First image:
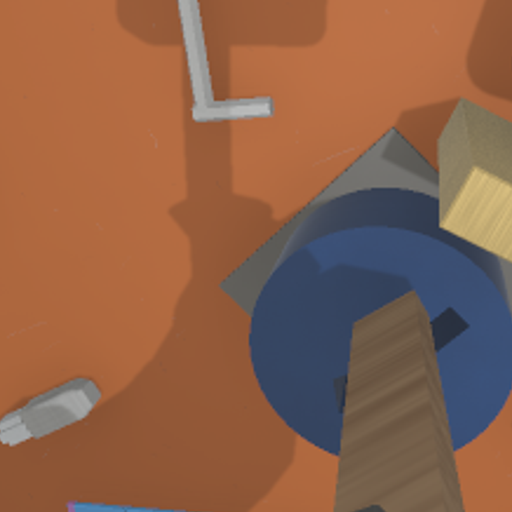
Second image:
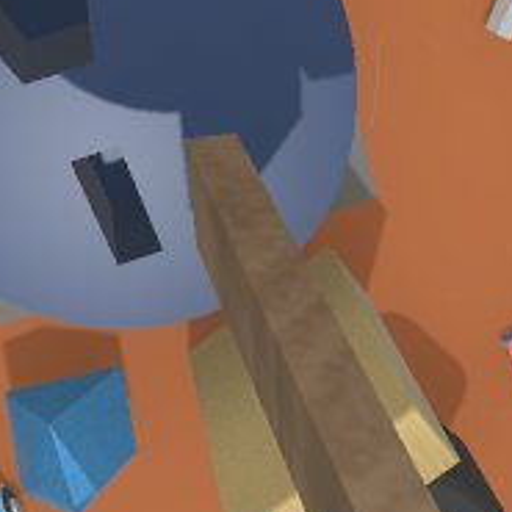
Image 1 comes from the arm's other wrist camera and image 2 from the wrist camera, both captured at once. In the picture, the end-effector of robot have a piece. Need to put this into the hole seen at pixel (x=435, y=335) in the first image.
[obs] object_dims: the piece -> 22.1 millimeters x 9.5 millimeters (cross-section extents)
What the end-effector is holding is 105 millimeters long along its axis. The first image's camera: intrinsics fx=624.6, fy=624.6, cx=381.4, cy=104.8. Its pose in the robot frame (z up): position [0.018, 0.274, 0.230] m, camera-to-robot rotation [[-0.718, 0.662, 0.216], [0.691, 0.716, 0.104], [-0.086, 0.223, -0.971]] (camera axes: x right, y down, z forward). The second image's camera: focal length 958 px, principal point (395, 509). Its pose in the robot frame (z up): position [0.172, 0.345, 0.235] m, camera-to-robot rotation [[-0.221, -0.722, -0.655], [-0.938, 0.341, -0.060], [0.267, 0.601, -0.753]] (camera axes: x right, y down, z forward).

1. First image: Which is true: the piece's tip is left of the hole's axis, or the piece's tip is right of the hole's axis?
Left

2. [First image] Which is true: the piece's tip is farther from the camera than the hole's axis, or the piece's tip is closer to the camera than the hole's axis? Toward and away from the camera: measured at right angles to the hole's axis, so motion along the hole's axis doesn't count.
Closer

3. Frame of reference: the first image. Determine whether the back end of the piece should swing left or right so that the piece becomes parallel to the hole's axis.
Left

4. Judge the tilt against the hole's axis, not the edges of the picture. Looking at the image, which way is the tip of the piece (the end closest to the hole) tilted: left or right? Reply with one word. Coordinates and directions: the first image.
left

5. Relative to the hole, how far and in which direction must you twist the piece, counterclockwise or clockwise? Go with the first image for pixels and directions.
Twist it 13.7° counterclockwise.

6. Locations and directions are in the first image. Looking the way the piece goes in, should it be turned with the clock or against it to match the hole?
Against it

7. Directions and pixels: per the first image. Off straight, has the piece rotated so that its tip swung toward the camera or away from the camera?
Away from the camera
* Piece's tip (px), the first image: (391, 319)
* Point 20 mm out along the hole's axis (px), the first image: (435, 373)
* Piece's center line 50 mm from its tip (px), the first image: (394, 406)
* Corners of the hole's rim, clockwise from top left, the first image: (401, 345), (450, 306), (470, 326), (421, 364)
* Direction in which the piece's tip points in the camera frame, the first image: [0.00, -0.08, 1.00]
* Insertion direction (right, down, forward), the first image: [0.09, -0.22, 0.97]
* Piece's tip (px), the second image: (215, 192)
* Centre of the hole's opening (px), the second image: (118, 208)
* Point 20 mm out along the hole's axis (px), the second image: (123, 247)
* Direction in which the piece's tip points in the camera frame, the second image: [-0.35, -0.70, 0.63]
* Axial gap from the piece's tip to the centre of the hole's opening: 12.0 mm
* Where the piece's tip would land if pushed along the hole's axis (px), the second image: (208, 170)
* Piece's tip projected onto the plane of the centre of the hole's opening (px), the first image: (393, 299)
